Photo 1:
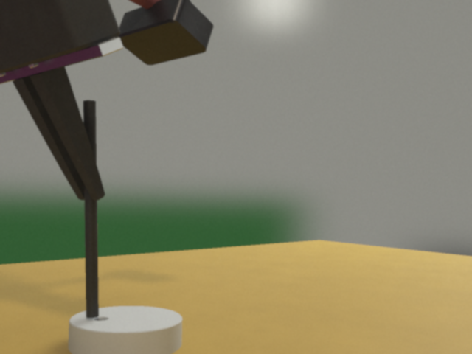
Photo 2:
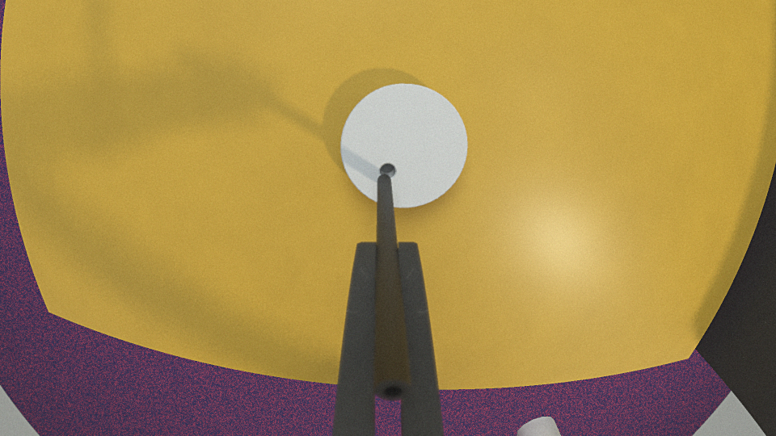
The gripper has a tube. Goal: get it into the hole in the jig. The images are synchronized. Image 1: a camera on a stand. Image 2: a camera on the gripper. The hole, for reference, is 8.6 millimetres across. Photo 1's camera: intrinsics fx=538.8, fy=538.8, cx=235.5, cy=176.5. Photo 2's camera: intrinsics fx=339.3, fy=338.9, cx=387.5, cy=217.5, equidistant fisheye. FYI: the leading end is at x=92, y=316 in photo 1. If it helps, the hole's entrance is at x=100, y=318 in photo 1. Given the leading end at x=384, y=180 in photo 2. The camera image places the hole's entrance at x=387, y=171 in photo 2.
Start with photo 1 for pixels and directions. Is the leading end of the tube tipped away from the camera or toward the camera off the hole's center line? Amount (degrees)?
away, 1°

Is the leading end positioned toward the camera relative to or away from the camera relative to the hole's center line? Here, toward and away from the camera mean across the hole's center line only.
toward

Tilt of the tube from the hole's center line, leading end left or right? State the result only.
right

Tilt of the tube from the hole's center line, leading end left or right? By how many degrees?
right, 2°
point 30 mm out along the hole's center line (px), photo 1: x=102, y=269
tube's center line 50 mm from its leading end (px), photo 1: x=91, y=234
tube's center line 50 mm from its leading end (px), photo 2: x=385, y=220
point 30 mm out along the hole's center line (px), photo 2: x=390, y=188
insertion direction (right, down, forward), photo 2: [-0.04, -0.39, 0.92]
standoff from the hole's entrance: 1.9 mm
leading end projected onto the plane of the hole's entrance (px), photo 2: x=384, y=179
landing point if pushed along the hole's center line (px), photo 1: x=92, y=319

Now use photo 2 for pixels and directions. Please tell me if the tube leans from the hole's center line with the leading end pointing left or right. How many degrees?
right, 1°

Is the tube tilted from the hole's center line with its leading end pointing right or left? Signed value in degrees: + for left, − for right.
-1
